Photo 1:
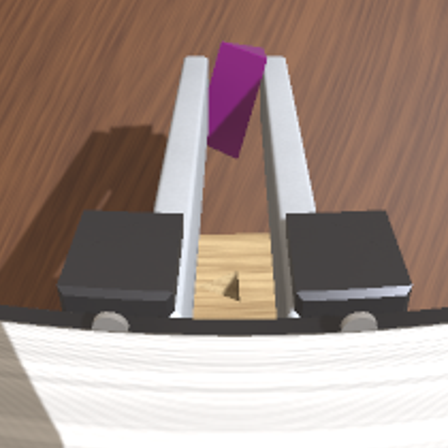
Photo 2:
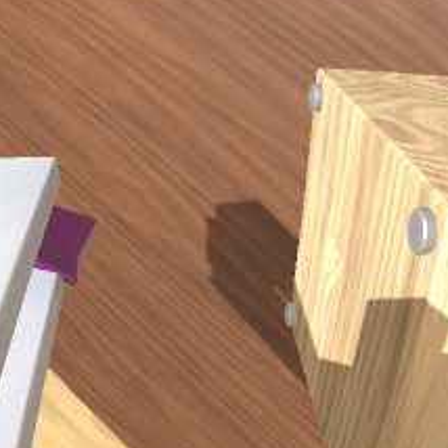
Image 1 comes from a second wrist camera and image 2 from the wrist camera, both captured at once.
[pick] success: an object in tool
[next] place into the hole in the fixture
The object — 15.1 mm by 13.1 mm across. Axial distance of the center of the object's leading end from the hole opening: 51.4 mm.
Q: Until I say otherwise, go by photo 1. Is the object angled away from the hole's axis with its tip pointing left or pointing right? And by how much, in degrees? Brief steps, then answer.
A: Tip at (222, 147)
30 mm back along its center line: (250, 51)
If it were straight, that would be at (222, 52)
The difference has a component of 28.6 px right
At about 3.56 px/mm, that's 28.6 / 3.56 = 8.0 mm
Its back end leans asin(8.0 / 30) = 15° that way, so its tip points left
Final answer: 15° left
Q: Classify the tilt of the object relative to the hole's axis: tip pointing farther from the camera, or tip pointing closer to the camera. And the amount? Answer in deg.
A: 9° closer
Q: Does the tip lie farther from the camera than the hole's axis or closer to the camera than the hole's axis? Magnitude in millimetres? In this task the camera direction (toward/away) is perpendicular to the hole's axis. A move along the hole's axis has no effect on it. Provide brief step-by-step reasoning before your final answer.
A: Photo 1: tip at (222, 147), hole at (224, 285)
Photo 2: tip at (84, 253), hole at (331, 263)
Let g be the gap along the axis, d the offset away from photo 1's camera, and s the offset to the right in photo 1
s ≈ -0.2 mm
In photo 1 it looks 40.9 mm out along the axis: 0.74 g + 0.67 d = 40.9
In photo 2 it looks 50.5 mm out along the axis: 0.96 g + 0.23 d - 0.15 s = 50.5
Solving: g = 51.6 mm, d = 4.1 mm
Final answer: 4.1 mm farther
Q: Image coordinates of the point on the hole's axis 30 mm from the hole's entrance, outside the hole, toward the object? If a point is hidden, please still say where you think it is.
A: (224, 214)
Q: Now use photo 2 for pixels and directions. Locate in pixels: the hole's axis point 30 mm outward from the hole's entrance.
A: (187, 263)
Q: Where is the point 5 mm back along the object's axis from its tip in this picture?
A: (61, 246)
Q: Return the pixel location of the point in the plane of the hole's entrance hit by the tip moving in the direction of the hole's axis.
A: (326, 253)
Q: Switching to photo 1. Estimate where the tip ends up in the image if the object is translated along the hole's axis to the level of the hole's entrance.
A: (224, 277)
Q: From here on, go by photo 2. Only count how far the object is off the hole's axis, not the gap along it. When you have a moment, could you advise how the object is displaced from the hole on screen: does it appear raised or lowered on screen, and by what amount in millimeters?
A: Raised, 2.1 mm
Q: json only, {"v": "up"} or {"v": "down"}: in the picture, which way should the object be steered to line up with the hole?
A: {"v": "down"}
